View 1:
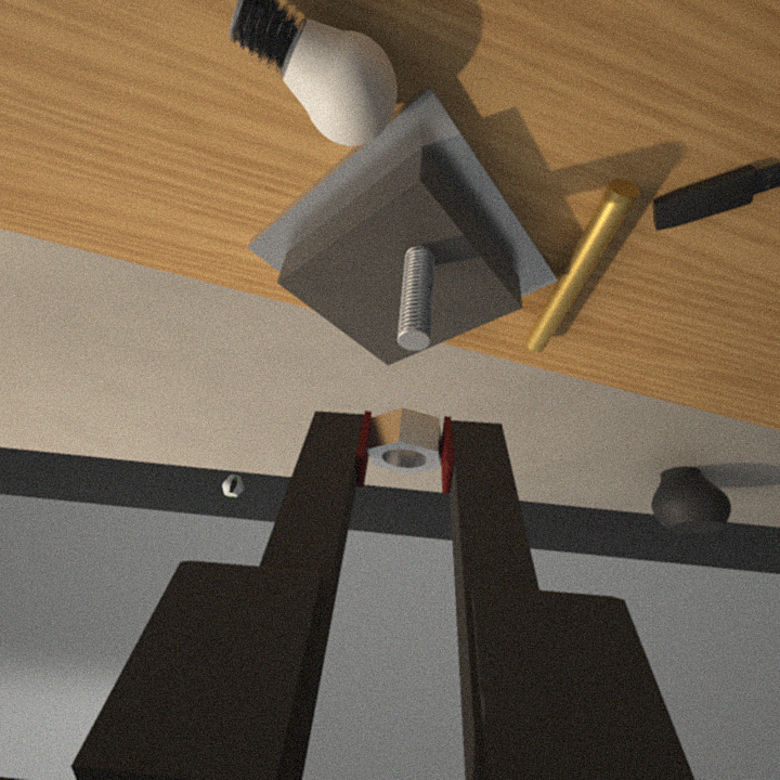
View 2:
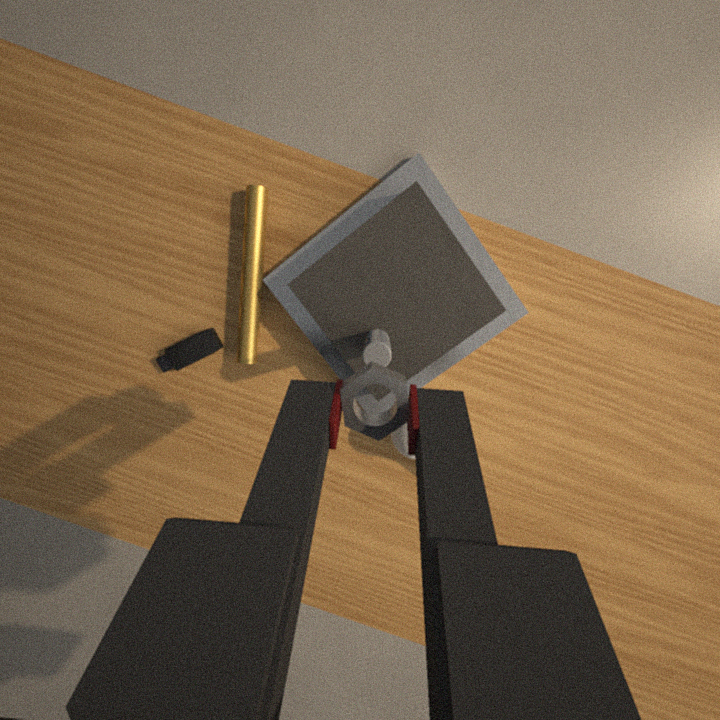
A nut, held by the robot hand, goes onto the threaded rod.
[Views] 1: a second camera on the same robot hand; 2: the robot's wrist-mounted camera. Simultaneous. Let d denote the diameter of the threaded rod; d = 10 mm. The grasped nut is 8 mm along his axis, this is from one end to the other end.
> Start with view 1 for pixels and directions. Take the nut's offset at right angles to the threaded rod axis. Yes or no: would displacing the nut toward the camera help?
No
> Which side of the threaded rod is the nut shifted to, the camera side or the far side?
The camera side, 4.9 mm.
